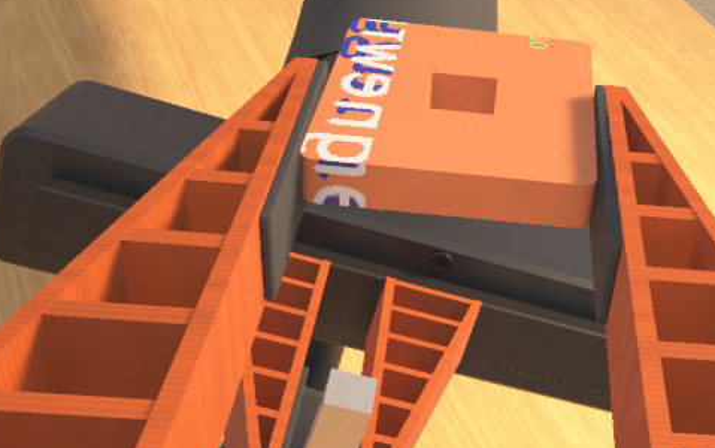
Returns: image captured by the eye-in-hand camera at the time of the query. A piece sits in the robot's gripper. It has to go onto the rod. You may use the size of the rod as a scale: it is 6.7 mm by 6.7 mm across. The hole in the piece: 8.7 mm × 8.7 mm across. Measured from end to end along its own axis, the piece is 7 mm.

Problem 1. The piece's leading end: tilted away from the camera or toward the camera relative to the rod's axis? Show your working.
If it were straight, the piece would be seen about 62° from end-on
It's seen about 55° from end-on
Its tail end leans 62 - 55 = 7° toward the camera, so its leading end points away from the camera
=> Away

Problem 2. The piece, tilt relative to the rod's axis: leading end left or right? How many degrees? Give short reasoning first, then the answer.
Leading end at (458, 135)
10 mm back along its center line: (463, 70)
If it were straight, that would be at (482, 70)
The difference has a component of 17.8 px left
At about 7.87 px/mm, that's 17.8 / 7.87 = 2.3 mm
Its tail end leans asin(2.3 / 10) = 13° that way, so its leading end points right
=> Right, 13 degrees

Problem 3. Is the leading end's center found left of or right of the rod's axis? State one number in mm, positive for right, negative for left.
1.9

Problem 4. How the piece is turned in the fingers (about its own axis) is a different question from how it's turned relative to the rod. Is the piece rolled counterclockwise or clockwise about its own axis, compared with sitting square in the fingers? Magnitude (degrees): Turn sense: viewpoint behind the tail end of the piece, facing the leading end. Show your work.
Across its leading end, its midline runs from (328, 122) to (587, 147)
Square in the fingers, that would run from (328, 124) to (587, 145)
So it's rolled about 1° clockwise
=> Clockwise, 1 degree

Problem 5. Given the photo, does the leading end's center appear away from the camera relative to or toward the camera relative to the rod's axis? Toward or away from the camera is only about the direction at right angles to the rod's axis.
Away

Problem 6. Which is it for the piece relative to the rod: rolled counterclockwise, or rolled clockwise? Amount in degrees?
Clockwise, 1 degree

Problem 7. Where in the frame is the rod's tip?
(351, 390)

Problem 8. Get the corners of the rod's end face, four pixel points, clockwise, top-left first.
(331, 368), (377, 379), (371, 414), (323, 402)

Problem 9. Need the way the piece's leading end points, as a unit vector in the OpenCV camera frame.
[-0.11, 0.84, 0.53]

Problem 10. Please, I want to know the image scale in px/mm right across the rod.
7.3

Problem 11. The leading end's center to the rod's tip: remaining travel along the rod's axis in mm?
37.8 mm

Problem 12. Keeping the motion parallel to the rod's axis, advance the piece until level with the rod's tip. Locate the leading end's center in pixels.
(381, 344)
